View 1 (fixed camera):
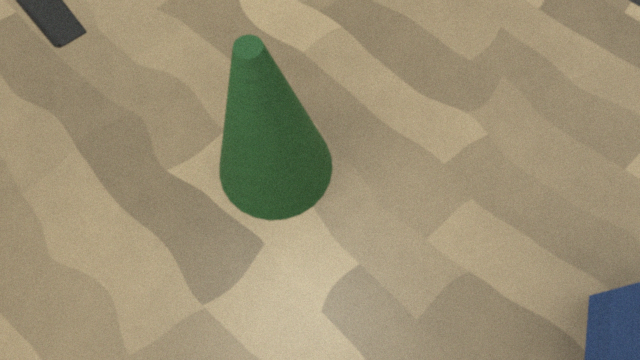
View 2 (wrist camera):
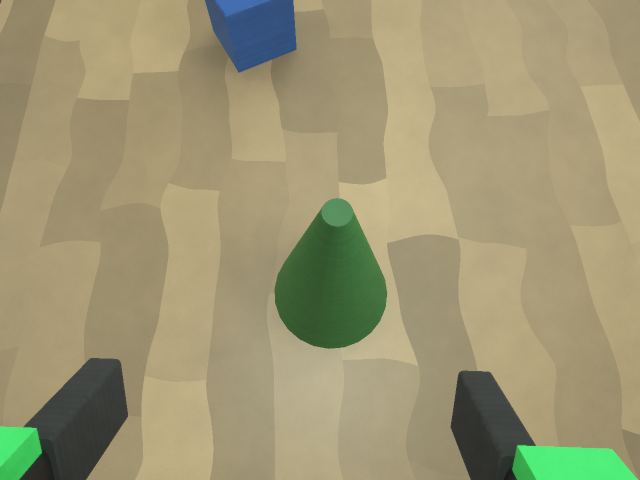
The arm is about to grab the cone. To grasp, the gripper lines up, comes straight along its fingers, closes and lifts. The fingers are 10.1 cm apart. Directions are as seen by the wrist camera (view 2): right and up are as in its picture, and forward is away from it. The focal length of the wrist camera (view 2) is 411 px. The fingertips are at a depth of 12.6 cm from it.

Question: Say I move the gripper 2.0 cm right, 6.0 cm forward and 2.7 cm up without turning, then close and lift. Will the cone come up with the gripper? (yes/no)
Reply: yes

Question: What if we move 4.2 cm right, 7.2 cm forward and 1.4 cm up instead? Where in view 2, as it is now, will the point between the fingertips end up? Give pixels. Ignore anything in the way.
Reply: (386, 308)
